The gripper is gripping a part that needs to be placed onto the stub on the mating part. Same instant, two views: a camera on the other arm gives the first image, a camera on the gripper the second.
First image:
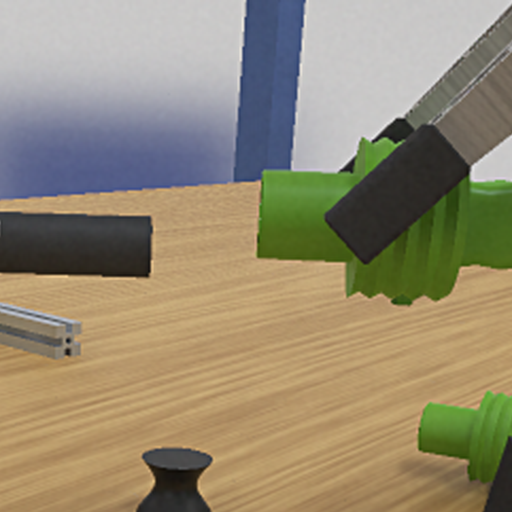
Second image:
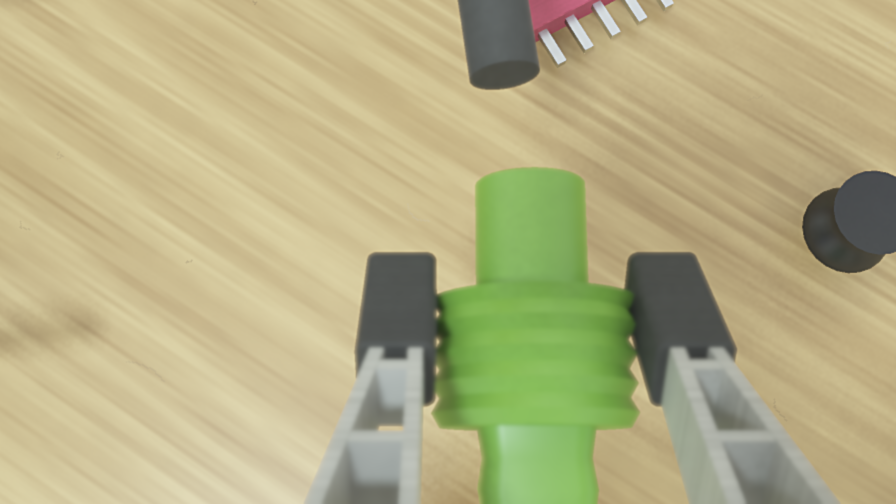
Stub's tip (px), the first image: [150, 247]
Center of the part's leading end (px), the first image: [259, 214]
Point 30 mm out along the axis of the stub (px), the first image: [309, 252]
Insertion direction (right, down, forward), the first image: [-1.00, -0.03, -0.02]
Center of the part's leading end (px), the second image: [529, 183]
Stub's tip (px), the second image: [504, 75]
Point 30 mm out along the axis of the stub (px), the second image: [533, 258]
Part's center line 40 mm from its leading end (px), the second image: [535, 461]
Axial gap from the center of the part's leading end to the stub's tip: 20.0 mm
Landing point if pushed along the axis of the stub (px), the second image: [509, 57]
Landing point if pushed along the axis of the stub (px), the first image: [151, 211]
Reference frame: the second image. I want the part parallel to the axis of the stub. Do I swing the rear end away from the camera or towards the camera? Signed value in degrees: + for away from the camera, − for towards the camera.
1
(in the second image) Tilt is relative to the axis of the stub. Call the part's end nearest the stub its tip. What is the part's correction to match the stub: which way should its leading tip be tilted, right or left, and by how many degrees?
Left, 7 degrees
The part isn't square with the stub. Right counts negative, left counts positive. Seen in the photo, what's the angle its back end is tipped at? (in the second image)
7°
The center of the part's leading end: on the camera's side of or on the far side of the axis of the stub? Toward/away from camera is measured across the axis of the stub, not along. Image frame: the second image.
Camera's side
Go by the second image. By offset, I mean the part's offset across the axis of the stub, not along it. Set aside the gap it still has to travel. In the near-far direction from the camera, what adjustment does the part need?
Move it farther from the camera.
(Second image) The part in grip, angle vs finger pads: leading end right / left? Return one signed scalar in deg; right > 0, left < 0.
0
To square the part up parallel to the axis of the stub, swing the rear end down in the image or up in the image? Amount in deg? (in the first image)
Up, 1°
